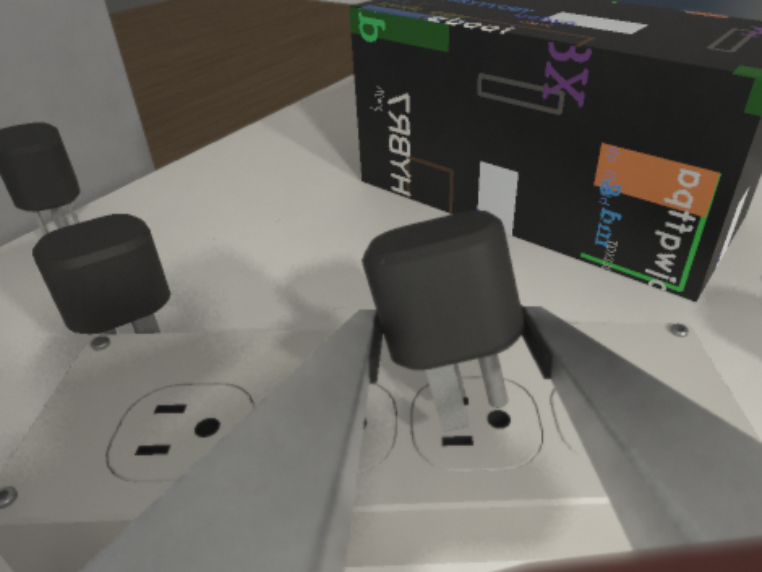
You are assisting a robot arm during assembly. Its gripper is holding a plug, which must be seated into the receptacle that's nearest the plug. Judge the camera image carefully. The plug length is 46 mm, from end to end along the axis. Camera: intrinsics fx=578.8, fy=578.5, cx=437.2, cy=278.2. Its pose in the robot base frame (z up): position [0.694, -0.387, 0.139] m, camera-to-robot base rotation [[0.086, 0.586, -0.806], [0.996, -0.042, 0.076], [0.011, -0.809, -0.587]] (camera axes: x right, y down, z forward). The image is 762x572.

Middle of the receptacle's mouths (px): x=475, y=419
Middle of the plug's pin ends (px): x=475, y=408
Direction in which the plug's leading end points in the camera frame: [0.24, 0.91, 0.33]
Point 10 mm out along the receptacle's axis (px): x=477, y=392
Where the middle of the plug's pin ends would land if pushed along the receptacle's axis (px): x=474, y=425

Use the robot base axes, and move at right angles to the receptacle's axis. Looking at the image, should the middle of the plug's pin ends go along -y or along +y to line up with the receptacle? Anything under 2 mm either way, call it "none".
none

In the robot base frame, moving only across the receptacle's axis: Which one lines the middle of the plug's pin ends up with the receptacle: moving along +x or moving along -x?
-x

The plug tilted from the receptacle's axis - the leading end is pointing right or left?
Right

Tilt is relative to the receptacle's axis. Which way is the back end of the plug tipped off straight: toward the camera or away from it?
The back end is tipped away from the camera.

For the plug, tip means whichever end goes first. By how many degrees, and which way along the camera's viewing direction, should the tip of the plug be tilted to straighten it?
14.6° away from the camera

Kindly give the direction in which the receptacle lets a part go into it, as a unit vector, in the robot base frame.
[0.00, 0.00, -1.00]

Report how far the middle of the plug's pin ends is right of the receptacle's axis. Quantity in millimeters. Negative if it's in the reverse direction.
0

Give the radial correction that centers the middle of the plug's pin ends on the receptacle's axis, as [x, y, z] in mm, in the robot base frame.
[-1.9, 0.6, 0.0]

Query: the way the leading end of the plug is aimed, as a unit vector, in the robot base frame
[0.29, 0.22, -0.93]
